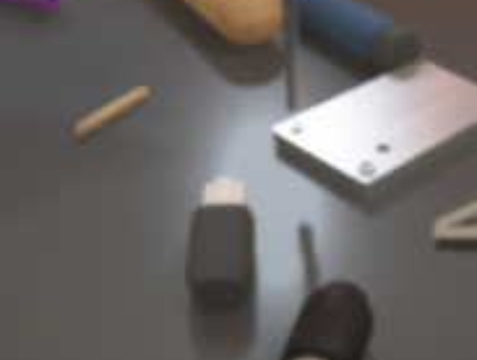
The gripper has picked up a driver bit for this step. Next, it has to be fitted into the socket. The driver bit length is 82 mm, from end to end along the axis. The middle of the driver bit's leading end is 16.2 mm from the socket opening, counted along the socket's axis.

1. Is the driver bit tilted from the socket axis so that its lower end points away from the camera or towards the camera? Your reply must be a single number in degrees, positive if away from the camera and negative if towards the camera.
0
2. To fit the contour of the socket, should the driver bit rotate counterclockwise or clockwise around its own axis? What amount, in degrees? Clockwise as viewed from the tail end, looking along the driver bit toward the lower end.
Can't tell exactly from this view: somewhere between 38 degrees clockwise and 43 degrees counterclockwise. A closer look or another angle would help.
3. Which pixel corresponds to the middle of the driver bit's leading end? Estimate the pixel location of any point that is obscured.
(293, 108)
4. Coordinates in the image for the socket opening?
(382, 148)
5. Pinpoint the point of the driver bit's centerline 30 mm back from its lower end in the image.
(290, 21)
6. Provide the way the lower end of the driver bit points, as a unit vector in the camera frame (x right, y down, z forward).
[-0.03, 0.74, 0.67]
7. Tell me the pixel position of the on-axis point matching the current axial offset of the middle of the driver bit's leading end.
(383, 105)
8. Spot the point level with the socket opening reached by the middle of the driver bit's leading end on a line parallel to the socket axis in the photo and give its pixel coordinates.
(295, 151)
